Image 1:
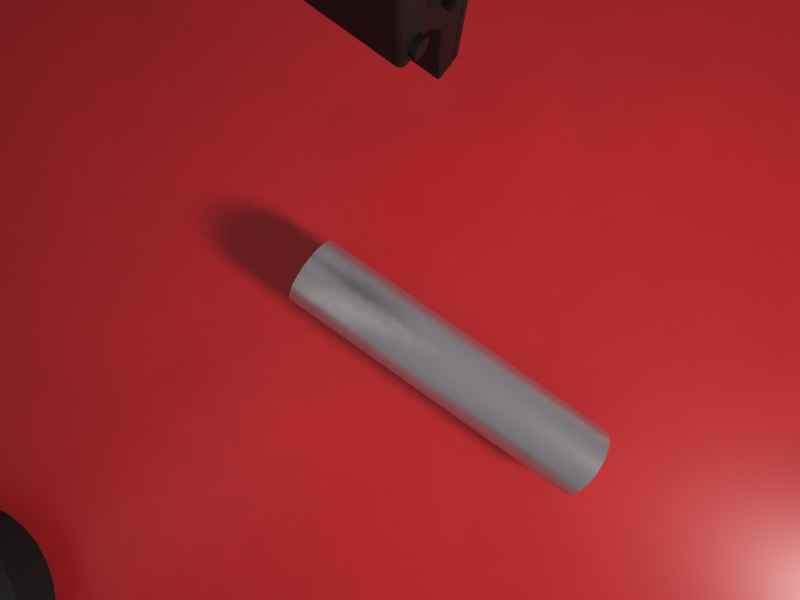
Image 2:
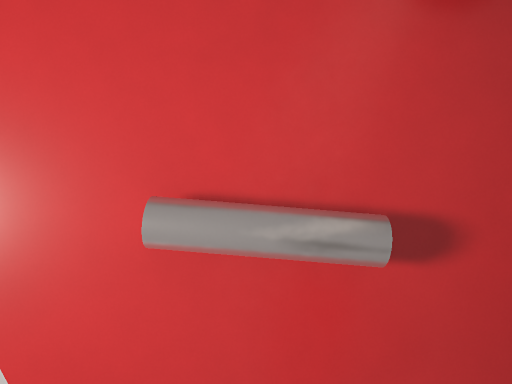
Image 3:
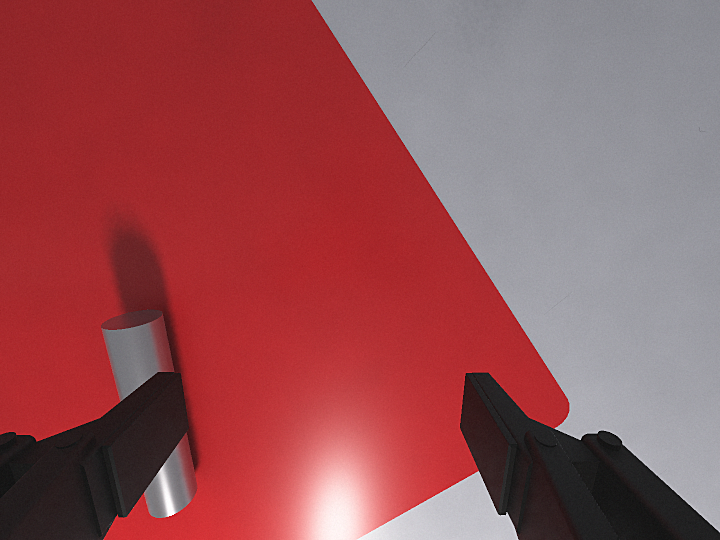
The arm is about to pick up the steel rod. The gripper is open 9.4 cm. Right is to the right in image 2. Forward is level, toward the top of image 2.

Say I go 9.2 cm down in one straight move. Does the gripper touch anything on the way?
Yes
